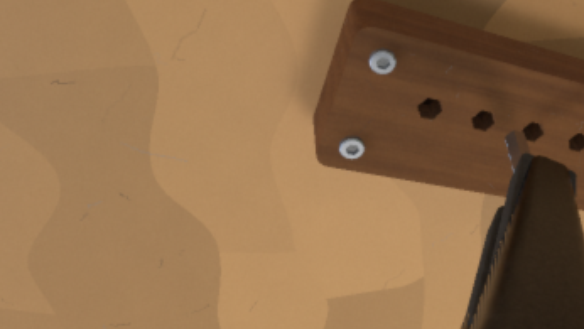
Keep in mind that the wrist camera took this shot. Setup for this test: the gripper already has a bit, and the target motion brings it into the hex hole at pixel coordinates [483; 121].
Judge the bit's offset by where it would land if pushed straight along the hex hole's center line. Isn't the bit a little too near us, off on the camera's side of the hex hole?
No
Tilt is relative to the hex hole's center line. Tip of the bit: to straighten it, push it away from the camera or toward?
Toward
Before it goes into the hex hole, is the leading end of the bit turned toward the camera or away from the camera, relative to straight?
away
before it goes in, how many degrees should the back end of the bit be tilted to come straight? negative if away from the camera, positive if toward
-9.0°
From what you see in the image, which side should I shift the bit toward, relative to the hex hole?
The left
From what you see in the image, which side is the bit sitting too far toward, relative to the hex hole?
The right
